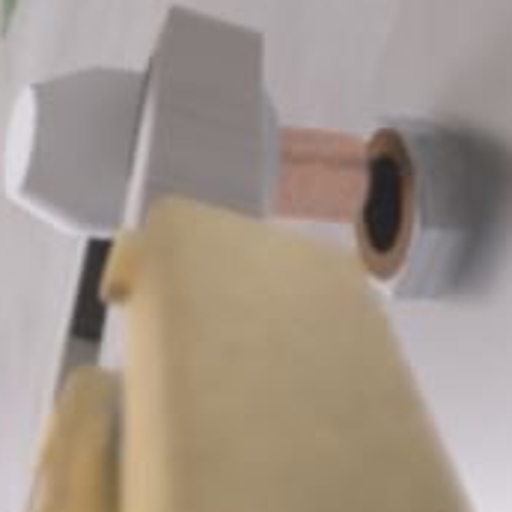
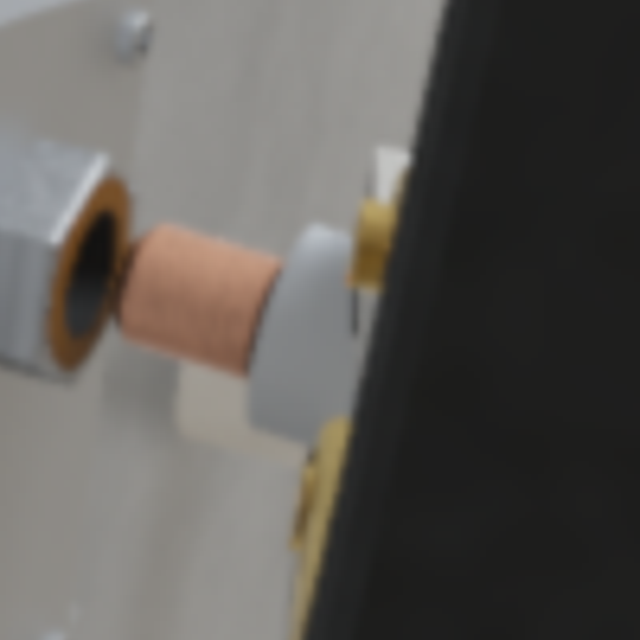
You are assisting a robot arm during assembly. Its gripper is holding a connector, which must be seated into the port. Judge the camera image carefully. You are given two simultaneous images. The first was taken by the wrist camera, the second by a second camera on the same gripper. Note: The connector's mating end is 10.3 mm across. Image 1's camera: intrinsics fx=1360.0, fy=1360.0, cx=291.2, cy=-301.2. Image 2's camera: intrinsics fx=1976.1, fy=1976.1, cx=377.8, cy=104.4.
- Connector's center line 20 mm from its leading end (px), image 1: [198, 161]

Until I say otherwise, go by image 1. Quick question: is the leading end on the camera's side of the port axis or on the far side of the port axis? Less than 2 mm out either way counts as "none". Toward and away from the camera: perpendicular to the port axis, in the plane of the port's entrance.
none

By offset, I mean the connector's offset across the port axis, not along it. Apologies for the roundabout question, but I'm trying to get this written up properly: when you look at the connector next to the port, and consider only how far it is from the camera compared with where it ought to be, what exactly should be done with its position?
Move it closer to the camera
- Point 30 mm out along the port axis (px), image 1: [129, 187]
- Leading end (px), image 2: [130, 278]
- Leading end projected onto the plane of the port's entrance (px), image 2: [103, 271]
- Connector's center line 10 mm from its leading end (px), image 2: [241, 313]
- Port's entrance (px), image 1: [383, 203]

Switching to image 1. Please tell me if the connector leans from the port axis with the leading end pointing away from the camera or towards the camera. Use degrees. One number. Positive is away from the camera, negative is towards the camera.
+3
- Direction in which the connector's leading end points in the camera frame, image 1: [0.91, 0.23, 0.36]
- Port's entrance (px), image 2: [91, 273]
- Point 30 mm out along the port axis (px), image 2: [442, 359]
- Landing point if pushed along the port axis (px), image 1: [377, 181]
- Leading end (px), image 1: [359, 179]

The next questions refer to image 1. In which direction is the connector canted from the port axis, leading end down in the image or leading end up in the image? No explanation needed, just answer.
Down

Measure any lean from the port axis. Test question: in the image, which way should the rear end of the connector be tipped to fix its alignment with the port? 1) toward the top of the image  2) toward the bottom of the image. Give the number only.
2

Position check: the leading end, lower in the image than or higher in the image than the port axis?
Higher

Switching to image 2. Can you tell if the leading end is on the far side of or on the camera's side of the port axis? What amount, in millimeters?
2.8 mm to the far side

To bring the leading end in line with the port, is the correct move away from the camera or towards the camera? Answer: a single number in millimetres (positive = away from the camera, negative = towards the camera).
-2.8
